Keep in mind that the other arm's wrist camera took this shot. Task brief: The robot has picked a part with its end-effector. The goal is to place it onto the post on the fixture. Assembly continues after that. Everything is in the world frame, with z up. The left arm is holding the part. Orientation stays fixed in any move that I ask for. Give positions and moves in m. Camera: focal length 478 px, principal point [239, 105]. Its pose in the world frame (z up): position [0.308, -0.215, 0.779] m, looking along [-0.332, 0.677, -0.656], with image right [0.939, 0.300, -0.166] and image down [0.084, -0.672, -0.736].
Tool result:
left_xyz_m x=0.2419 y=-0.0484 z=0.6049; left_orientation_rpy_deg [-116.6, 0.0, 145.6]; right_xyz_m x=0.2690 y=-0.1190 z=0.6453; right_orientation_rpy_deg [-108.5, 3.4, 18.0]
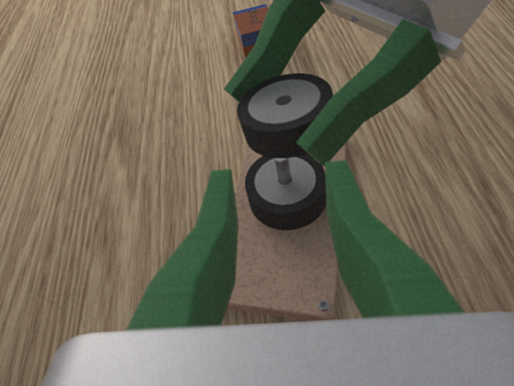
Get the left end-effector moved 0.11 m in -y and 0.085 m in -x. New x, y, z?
x=0.1569 y=-0.1584 z=0.6049
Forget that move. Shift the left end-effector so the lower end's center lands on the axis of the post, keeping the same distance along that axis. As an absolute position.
x=0.2322 y=-0.0446 z=0.6049
